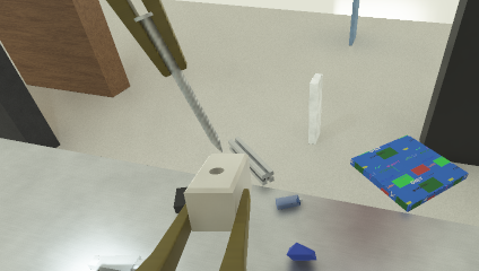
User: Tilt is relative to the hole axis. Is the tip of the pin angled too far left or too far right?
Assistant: Too far right

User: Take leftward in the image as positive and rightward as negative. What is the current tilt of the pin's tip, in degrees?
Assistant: -19°

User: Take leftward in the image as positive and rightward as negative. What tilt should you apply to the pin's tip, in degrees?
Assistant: 19°

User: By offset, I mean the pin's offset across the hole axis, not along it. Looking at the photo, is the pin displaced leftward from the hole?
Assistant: No

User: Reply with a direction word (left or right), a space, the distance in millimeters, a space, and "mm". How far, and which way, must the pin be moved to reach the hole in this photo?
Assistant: left 3 mm

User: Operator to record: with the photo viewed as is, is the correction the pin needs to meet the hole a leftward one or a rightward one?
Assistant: Leftward
